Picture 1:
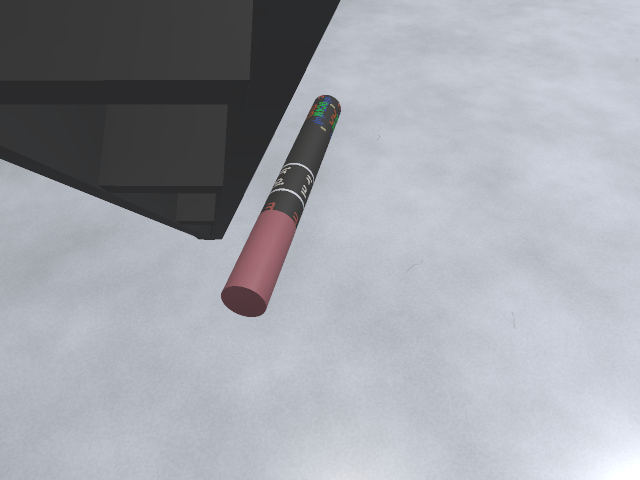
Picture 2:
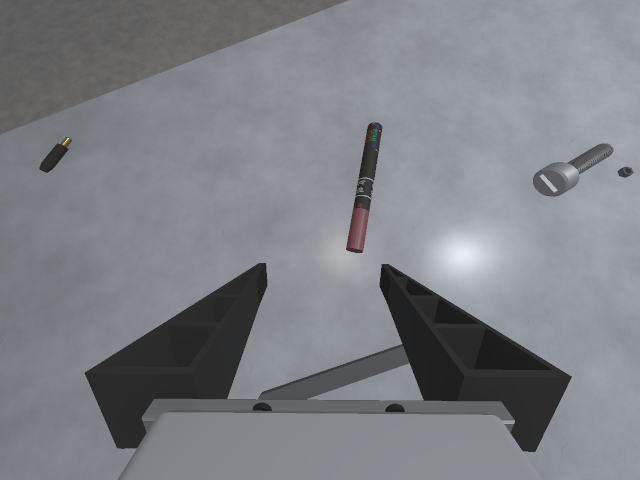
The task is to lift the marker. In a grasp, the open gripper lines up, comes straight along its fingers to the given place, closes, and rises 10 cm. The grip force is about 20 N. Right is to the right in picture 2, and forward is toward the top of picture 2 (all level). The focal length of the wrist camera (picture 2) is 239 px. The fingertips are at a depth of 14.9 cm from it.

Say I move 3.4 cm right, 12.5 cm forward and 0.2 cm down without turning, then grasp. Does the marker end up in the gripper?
No.

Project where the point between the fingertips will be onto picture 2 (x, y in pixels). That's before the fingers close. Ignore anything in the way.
[367, 111]

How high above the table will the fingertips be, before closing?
7.6 cm
